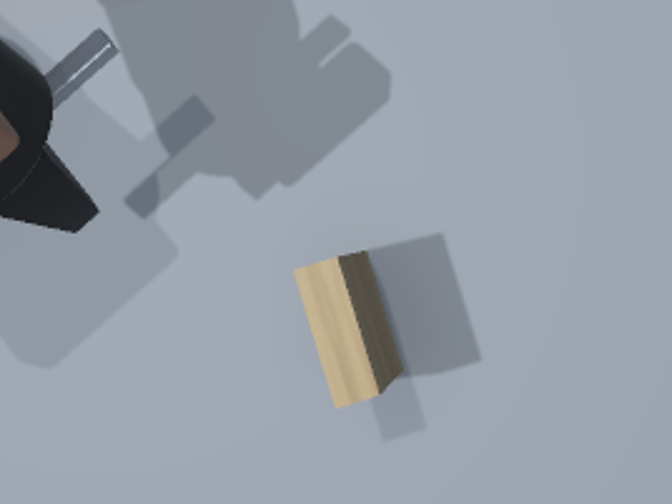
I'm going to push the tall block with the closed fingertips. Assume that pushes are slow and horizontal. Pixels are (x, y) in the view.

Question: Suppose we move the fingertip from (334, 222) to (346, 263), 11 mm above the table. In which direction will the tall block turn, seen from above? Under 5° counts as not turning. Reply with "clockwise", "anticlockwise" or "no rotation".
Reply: no rotation
